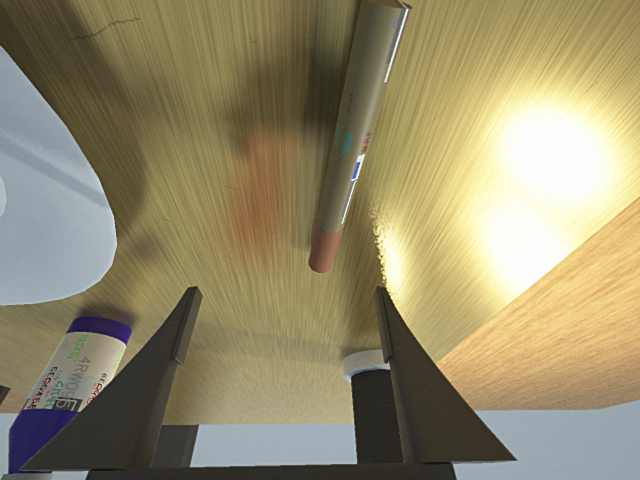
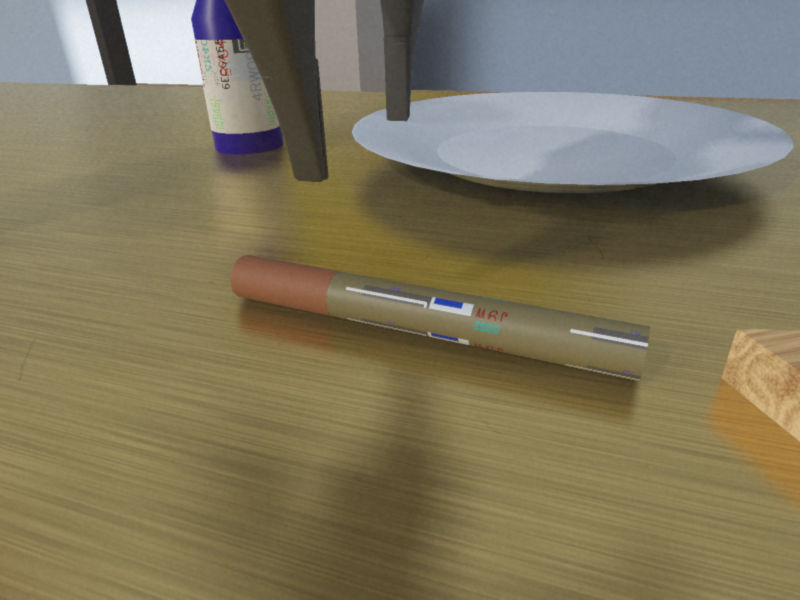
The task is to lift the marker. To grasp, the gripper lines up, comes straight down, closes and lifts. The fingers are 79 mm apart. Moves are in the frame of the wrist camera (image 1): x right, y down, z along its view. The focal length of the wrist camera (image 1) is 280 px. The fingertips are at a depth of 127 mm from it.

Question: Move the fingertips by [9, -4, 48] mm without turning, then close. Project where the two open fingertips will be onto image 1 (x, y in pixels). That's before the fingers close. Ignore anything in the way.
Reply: [248, 269] and [374, 270]

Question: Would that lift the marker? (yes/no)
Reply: no
